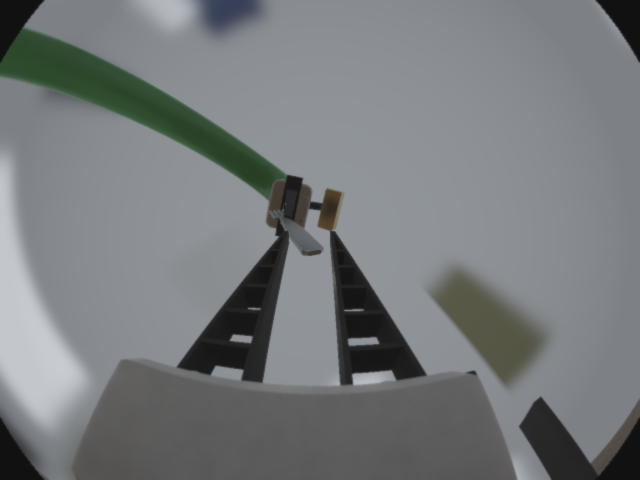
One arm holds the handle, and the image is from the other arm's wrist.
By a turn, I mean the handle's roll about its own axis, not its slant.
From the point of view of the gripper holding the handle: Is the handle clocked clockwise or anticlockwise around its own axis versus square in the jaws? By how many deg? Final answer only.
16° clockwise

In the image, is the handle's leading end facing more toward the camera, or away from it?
Toward

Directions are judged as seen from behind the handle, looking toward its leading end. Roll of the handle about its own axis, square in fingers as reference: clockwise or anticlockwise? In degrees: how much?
16° clockwise

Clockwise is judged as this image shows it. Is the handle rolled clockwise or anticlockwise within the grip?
Anticlockwise

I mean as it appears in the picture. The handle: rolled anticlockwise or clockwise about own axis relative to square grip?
Anticlockwise
